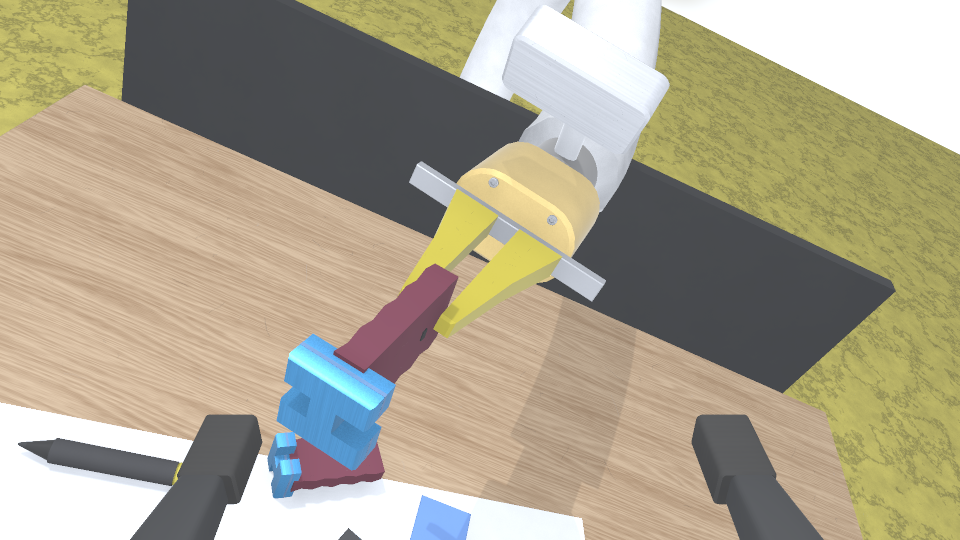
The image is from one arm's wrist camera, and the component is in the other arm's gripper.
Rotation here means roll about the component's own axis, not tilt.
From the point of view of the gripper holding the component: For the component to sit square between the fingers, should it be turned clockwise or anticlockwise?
Anticlockwise
